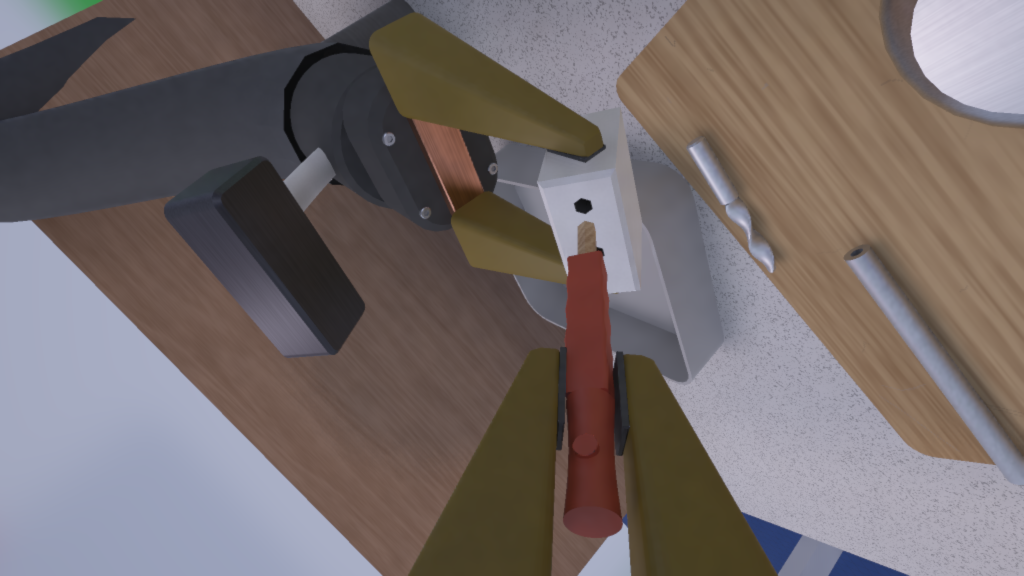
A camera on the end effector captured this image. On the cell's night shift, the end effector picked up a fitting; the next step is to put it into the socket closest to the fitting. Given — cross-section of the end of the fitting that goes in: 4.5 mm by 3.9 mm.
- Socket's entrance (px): (583, 206)
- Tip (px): (586, 228)
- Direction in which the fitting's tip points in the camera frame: [0.10, -0.63, 0.77]
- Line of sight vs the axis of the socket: 34°
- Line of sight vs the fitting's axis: 33°
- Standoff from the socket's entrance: 9.6 mm
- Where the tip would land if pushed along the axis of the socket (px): (589, 205)
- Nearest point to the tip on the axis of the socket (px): (579, 228)
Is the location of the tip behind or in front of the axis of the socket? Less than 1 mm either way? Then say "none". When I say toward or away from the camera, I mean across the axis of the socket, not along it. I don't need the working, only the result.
none
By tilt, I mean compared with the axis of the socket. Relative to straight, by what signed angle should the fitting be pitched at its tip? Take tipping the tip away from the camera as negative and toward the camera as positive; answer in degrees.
+5°
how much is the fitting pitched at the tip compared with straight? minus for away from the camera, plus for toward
-5°
